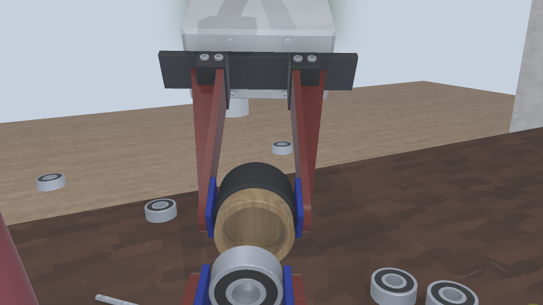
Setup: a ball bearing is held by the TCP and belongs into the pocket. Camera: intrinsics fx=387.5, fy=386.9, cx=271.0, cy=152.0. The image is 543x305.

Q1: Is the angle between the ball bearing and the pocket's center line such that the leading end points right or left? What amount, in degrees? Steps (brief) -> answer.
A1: Leading end at [246, 273]
10 mm back along its center line: [245, 296]
If it were straight, that would be at [245, 294]
The difference has a component of 0.5 px right
At about 3.2 px/mm, that's 0.5 / 3.2 = 0.2 mm
Its back end leans asin(0.2 / 10) = 1° that way, so its leading end points left
Final answer: 1° left

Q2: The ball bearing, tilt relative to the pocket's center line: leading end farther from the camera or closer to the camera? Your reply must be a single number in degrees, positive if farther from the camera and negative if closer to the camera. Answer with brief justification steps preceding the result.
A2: Leading end at [246, 273]
10 mm back along its center line: [245, 296]
If it were straight, that would be at [245, 294]
The difference has a component of 1.6 px farther from the camera
At about 2.52 px/mm, that's 1.6 / 2.52 = 0.6 mm
Its back end leans asin(0.6 / 10) = 3° that way, so its leading end points closer to the camera
Final answer: -3

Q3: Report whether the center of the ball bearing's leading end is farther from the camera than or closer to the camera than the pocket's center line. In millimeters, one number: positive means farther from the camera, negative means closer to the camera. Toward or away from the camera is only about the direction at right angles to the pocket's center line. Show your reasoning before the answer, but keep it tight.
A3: Leading end at [246, 273], pocket at [254, 236]
Gap along the axis ≈ 18.9 mm
Pushed straight in, it lands at [249, 240]
Its miss has a component of 4.6 px farther from the camera
Scale that way ≈ 2.22 px/mm
Offset = 4.6 / 2.22 = 2.1 mm
Final answer: 2.1
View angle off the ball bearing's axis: 43°
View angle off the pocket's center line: 34°
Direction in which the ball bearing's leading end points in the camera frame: [-0.03, -0.43, 0.90]
